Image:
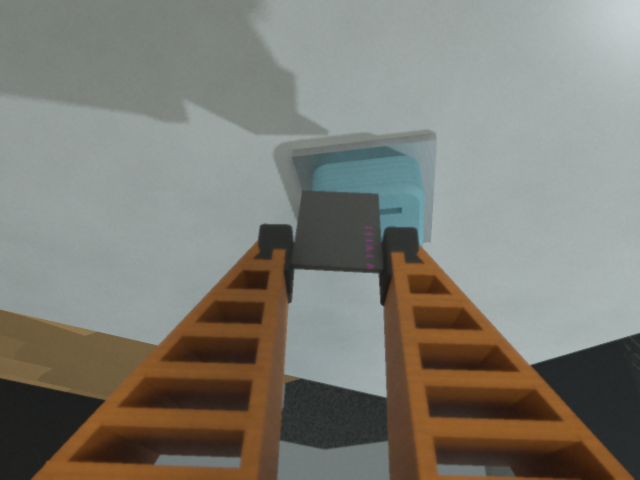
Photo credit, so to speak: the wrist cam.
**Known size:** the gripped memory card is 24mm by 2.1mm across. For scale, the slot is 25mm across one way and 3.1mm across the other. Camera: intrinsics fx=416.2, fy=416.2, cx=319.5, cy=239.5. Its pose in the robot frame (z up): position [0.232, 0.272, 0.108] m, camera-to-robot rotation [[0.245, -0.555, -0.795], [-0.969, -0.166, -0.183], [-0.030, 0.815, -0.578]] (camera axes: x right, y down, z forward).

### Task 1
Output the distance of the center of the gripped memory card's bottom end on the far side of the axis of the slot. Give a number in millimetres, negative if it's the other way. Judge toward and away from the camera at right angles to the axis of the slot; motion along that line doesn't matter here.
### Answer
-11.0
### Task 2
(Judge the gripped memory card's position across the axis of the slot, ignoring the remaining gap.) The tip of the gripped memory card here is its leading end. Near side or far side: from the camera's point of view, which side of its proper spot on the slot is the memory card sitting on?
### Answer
Near side
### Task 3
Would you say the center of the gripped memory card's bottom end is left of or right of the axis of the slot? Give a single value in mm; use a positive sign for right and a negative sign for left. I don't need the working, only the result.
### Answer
-7.7
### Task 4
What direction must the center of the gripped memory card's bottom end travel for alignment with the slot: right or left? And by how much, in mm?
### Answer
Right, 7.7 mm
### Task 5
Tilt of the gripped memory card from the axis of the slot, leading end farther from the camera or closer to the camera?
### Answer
Farther
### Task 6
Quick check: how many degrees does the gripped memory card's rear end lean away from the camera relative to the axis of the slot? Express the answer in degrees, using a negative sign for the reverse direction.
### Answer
-11
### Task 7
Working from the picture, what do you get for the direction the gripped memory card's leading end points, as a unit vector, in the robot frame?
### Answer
[-0.17, -0.08, -0.98]
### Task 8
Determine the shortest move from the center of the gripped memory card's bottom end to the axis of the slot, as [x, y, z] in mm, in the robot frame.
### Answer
[-7.9, -10.8, 0.0]
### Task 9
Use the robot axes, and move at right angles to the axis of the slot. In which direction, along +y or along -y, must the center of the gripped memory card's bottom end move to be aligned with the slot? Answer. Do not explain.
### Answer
-y
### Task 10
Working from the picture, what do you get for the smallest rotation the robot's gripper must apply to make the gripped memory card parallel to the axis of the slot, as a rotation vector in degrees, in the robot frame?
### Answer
[4, -10, 0]
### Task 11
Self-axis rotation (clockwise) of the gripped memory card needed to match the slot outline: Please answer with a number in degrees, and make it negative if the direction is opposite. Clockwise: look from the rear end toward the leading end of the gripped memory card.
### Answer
-10
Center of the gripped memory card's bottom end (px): [340, 194]
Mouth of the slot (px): [364, 213]
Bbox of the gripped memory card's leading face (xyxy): [302, 189, 378, 198]
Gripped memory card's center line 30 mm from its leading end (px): [336, 263]
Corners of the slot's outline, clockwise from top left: [326, 214], [401, 207], [402, 213], [328, 219]
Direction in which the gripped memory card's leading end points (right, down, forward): [0.06, -0.69, 0.72]
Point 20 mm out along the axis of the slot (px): [366, 263]
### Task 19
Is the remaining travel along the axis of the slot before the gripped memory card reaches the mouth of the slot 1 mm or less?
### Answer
Yes
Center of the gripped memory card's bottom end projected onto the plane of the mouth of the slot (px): [340, 192]
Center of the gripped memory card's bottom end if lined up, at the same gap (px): [364, 215]
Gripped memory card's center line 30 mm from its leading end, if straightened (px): [339, 276]
